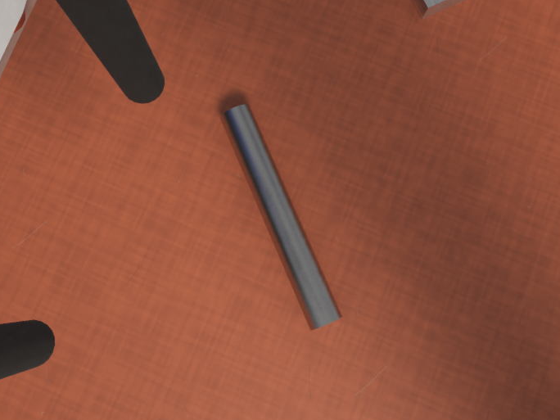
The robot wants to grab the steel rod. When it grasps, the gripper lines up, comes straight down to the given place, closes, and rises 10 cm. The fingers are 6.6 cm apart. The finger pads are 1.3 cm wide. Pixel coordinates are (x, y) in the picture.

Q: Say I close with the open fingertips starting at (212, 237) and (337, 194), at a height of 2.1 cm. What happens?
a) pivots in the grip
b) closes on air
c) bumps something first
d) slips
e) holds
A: b
